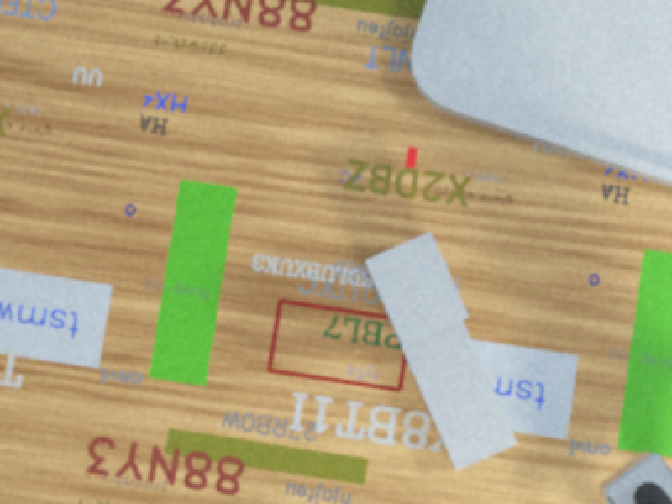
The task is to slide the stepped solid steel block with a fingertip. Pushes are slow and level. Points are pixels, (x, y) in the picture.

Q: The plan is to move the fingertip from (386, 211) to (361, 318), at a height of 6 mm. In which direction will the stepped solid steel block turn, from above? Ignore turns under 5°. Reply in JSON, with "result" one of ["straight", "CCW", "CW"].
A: {"result": "CCW"}
